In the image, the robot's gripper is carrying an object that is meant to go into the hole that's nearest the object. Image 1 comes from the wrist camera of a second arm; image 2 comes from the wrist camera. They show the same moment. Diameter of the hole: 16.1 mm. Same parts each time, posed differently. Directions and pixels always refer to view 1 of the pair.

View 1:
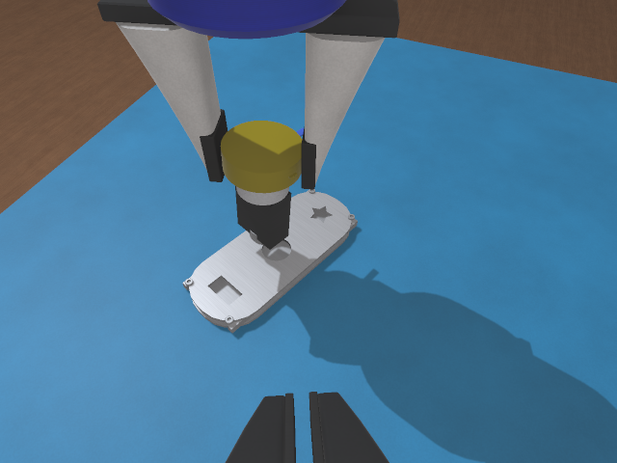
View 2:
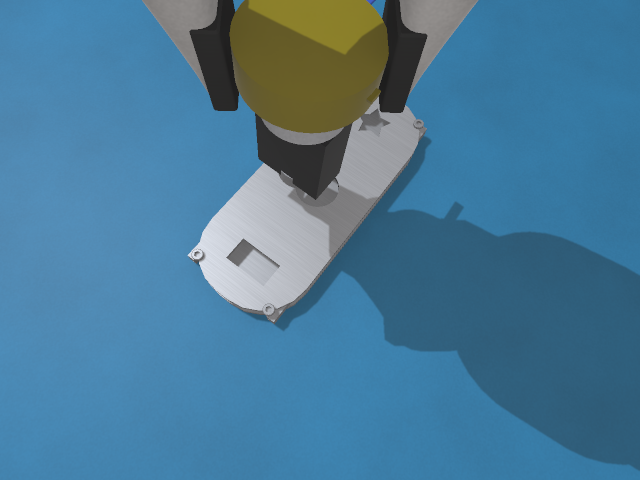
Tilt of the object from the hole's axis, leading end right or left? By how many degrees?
2.8° left
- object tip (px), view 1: (262, 236)
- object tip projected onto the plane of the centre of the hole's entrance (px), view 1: (263, 248)
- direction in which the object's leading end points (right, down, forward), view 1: [-0.08, 0.64, 0.76]
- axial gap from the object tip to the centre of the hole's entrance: 10.1 mm

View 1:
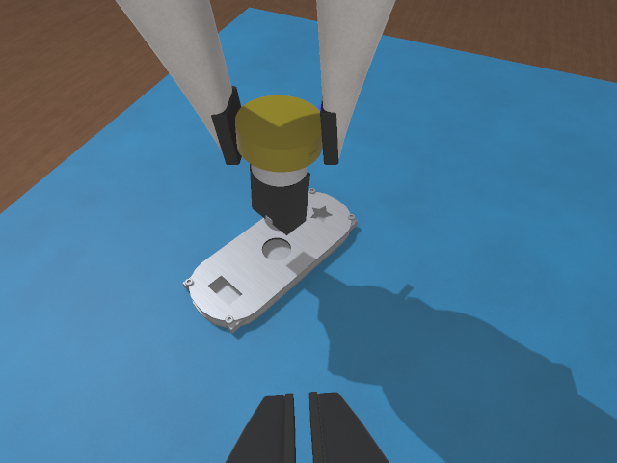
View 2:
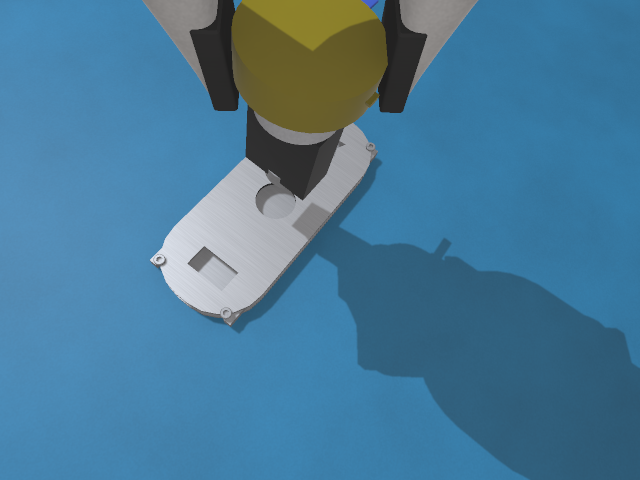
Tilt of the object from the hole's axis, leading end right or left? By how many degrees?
1.9° left
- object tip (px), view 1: (278, 222)
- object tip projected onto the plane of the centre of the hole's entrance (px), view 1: (279, 252)
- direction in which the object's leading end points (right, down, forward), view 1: [-0.06, 0.63, 0.77]
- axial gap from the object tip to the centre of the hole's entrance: 24.7 mm
